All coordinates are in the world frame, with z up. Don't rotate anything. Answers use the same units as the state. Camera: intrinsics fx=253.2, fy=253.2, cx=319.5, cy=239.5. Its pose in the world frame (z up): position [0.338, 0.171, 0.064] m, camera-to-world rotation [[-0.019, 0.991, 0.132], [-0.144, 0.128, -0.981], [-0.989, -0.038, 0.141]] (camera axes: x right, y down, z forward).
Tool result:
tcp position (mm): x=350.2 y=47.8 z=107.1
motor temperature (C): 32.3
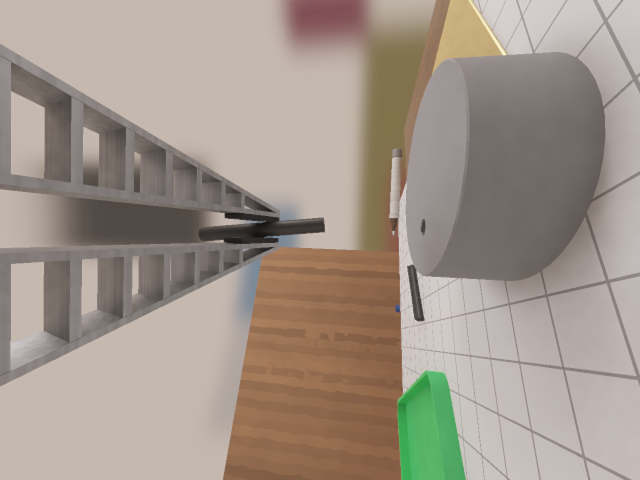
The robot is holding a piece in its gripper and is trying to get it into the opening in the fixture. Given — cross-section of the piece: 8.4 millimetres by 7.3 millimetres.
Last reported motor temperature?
32.3 C
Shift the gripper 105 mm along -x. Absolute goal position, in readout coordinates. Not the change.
x=245.2 y=47.8 z=107.1
